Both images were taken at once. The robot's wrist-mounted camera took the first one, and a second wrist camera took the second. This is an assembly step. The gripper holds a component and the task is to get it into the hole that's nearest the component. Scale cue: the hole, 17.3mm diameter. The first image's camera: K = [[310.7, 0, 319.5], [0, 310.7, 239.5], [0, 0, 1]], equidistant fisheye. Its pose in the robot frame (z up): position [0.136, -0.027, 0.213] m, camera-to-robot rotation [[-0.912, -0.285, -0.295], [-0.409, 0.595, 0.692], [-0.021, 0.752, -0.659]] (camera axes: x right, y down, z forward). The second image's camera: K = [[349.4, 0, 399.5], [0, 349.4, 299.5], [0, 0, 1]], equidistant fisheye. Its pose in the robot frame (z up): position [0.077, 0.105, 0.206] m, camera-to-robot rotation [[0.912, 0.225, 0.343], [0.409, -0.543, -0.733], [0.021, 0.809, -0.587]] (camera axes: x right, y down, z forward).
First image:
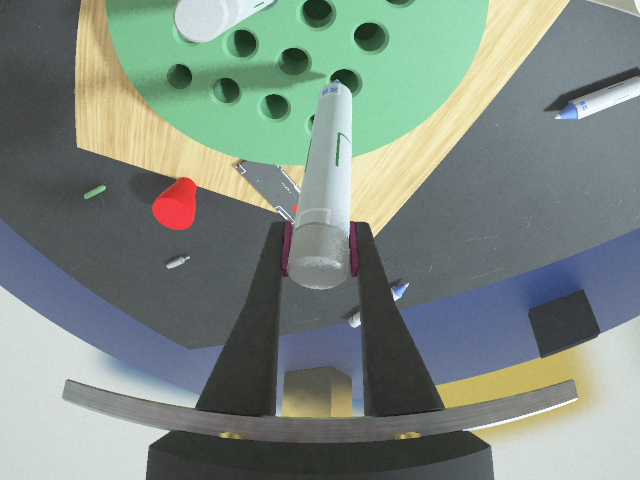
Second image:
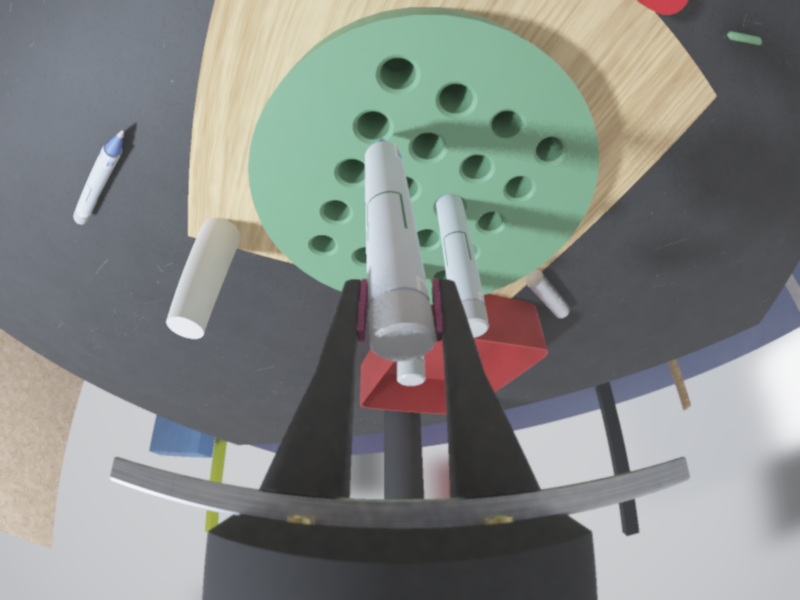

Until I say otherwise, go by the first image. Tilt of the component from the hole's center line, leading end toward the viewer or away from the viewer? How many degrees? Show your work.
Leading end at x=336, y=80
50 mm back along its center line: x=332, y=127
If it were straight, that would be at x=339, y=119
The difference has a component of 7.2 px away from the viewer
At about 2.06 px/mm, that's 7.2 / 2.06 = 3.5 mm
Its tail end leans asin(3.5 / 50) = 4° that way, so its leading end points toward the viewer
=> toward, 4°

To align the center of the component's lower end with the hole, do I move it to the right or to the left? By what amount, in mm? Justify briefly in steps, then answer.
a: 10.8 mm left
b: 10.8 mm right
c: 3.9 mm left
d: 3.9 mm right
Leading end at x=336, y=80, hole at x=344, y=83
Gap along the axis ≈ 6.5 mm
Pushed straight in, it lands at x=336, y=77
Its miss has a component of 6.7 px to the left
Scale that way ≈ 1.74 px/mm
Offset = 6.7 / 1.74 = 3.9 mm
=> d

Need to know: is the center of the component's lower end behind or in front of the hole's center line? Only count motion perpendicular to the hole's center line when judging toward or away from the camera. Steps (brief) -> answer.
The first image: leading end at x=336, y=80, hole at x=344, y=83
The second image: leading end at x=381, y=139, hole at x=372, y=127
Let g be the gap along the axis, d the offset away from the first image's camera, and s the offset to the right in the first image
s ≈ -3.8 mm
In the first image it looks -2.3 mm out along the axis: 0.34 g + 0.94 d + 0.03 s = -2.3
In the second image it looks 6.1 mm out along the axis: 0.43 g - 0.87 d + 0.23 s = 6.1
Solving: g = 6.6 mm, d = -4.7 mm
=> in front

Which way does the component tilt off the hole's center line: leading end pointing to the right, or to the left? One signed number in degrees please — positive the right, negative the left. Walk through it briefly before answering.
Leading end at x=336, y=80
50 mm back along its center line: x=332, y=127
If it were straight, that would be at x=339, y=119
The difference has a component of 8.5 px to the left
At about 2.37 px/mm, that's 8.5 / 2.37 = 3.6 mm
Its tail end leans asin(3.6 / 50) = 4° that way, so its leading end points to the right
=> 4
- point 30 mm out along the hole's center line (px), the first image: x=346, y=103
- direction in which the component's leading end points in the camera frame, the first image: [0.08, -0.80, 0.60]
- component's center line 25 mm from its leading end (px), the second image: x=383, y=160
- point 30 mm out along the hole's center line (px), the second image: x=370, y=155
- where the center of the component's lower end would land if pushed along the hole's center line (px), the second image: x=381, y=133

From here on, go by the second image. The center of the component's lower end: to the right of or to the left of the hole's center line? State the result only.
right
